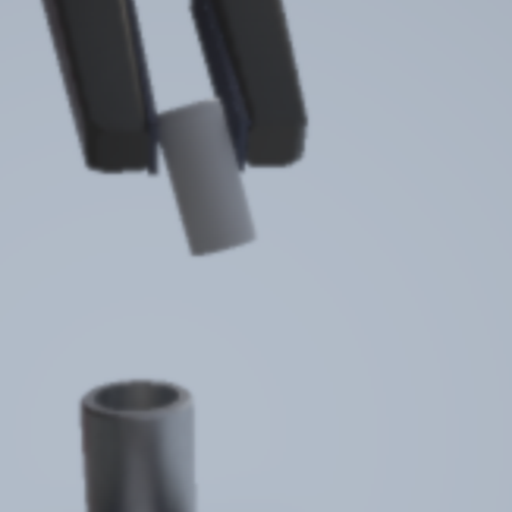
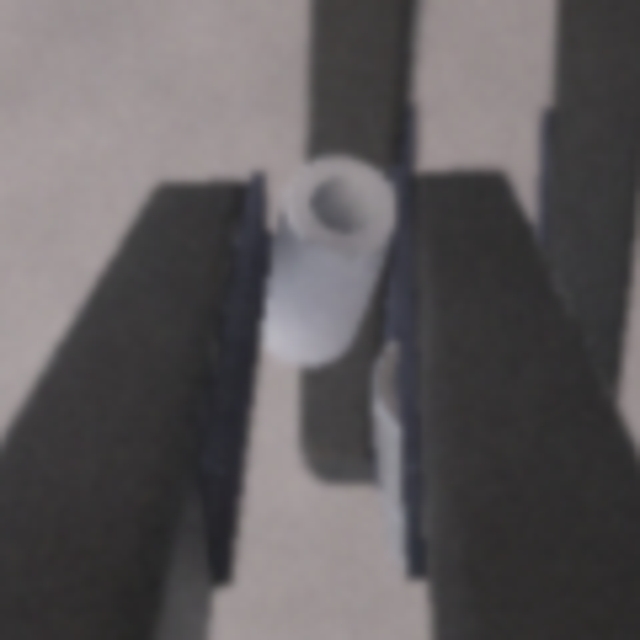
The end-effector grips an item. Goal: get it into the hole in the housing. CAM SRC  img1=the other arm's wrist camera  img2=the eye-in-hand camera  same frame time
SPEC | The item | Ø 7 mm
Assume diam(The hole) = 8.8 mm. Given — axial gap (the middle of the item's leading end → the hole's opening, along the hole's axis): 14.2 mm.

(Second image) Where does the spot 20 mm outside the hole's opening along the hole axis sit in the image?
[447, 212]

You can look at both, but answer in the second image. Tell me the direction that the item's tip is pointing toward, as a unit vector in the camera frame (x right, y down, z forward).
[-0.19, 0.56, 0.81]

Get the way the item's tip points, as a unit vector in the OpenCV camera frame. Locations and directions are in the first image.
[0.28, 0.93, 0.25]

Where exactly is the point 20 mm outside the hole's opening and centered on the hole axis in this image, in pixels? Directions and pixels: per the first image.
[128, 200]

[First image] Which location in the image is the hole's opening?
[136, 396]

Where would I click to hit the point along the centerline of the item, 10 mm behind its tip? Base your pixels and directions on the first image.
[197, 151]

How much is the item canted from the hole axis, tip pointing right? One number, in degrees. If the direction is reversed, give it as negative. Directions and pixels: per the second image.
-13

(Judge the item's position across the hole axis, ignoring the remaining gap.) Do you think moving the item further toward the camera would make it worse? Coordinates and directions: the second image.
Yes

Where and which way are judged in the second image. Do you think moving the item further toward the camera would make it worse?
Yes

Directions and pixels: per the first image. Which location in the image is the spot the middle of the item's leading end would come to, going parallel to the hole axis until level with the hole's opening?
[226, 378]

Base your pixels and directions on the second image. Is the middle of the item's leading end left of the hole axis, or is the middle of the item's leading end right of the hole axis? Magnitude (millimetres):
Left, 10.0 mm

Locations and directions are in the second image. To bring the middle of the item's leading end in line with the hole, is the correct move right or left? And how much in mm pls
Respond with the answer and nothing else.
Right, 10.0 mm

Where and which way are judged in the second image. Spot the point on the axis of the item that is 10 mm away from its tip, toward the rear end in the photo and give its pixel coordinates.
[329, 244]

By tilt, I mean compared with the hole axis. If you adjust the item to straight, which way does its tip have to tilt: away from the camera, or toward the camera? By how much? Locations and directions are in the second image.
Toward the camera, 8 degrees

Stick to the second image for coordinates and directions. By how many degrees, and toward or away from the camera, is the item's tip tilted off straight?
8 degrees, away from the camera.

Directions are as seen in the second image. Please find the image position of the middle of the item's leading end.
[303, 318]

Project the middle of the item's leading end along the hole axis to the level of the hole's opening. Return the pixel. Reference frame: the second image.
[317, 430]

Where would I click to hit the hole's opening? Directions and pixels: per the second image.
[450, 380]

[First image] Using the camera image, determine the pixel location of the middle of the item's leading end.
[224, 246]

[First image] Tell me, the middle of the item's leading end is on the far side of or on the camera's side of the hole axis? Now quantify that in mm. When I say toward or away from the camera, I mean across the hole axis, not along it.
Far side, 4.9 mm
